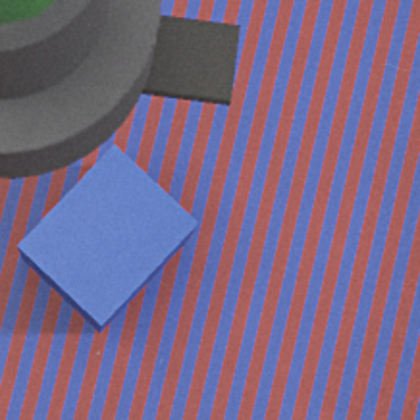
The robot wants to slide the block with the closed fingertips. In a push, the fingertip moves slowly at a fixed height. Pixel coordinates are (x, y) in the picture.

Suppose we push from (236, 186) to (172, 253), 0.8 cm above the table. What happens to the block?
It slides, and turns clockwise by about 30° (seen from above).
